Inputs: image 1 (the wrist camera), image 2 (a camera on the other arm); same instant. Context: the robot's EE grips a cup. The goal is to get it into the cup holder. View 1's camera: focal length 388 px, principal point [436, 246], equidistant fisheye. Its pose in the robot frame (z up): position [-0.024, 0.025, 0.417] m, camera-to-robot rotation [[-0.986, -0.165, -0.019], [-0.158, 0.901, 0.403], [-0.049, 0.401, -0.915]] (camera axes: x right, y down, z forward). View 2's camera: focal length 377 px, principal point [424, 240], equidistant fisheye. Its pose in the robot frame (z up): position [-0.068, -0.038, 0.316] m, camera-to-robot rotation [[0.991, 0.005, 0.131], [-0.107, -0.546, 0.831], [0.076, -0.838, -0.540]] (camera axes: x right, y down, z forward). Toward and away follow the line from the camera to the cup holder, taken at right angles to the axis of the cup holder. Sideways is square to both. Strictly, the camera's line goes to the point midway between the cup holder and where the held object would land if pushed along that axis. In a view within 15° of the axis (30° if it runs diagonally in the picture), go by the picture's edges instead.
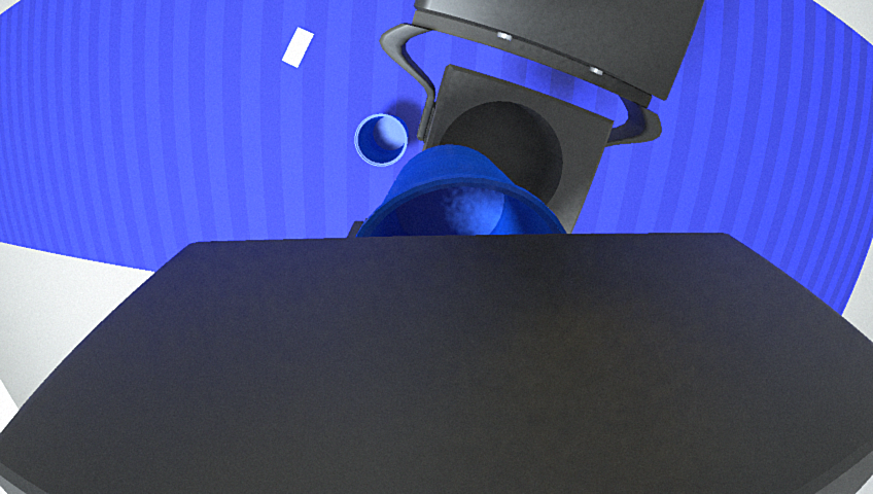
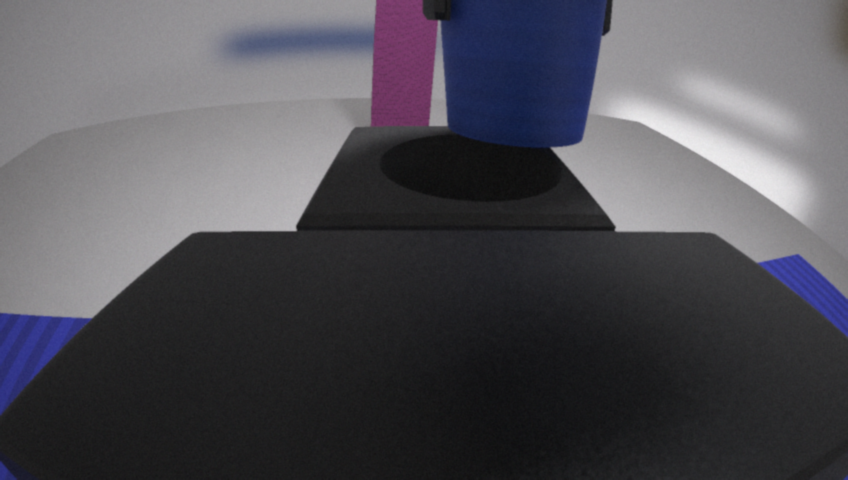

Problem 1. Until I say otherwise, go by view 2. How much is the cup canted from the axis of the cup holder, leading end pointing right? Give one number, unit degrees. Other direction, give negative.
1
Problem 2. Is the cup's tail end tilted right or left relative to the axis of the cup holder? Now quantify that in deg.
Left, 1°
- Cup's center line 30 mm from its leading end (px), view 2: [521, 24]
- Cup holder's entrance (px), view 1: [500, 166]
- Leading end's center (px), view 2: [515, 127]
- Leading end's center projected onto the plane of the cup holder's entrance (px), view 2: [514, 142]
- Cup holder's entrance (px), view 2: [471, 160]
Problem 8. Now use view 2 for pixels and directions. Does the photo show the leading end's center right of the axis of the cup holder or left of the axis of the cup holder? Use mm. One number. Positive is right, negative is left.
11.2
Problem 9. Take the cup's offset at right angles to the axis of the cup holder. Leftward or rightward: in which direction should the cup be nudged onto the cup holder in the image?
Leftward
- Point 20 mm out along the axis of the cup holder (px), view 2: [475, 82]
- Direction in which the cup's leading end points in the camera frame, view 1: [-0.02, -0.45, 0.89]
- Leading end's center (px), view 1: [449, 201]
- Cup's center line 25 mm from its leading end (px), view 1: [453, 231]
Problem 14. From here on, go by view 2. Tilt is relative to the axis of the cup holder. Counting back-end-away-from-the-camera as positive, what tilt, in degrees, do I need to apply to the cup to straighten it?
-2 degrees
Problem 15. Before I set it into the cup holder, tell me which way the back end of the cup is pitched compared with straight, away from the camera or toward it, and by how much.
Away from the camera by 2°
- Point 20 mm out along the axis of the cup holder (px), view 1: [512, 181]
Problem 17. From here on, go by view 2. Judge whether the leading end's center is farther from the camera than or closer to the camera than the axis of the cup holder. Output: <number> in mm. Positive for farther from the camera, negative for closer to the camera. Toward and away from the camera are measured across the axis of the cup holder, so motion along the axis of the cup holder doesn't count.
18.2
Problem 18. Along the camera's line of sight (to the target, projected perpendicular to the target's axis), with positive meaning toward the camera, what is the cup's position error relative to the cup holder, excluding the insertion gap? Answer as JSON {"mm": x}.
{"mm": -18.2}
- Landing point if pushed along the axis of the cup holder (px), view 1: [448, 196]
